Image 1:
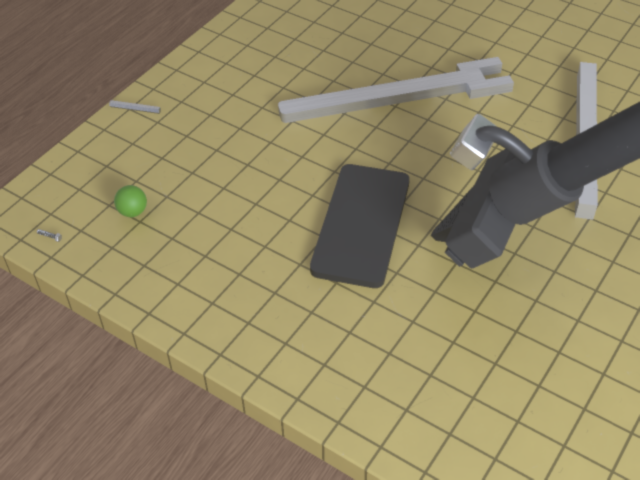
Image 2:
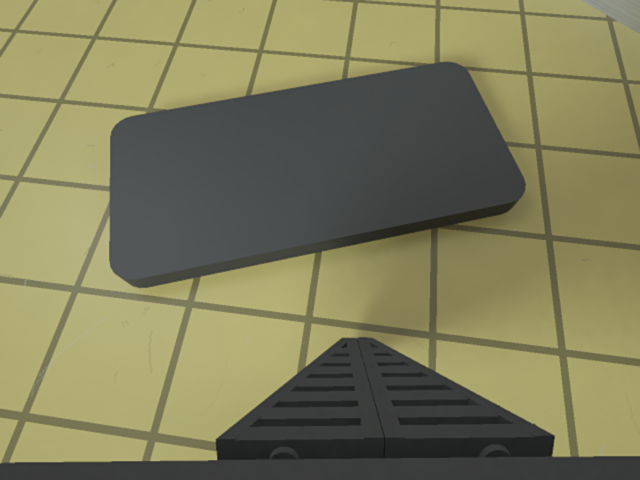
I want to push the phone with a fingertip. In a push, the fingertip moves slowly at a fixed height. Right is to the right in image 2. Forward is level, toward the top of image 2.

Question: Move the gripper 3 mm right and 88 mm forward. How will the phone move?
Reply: It slides, and turns counterclockwise by about 30° (seen from above).
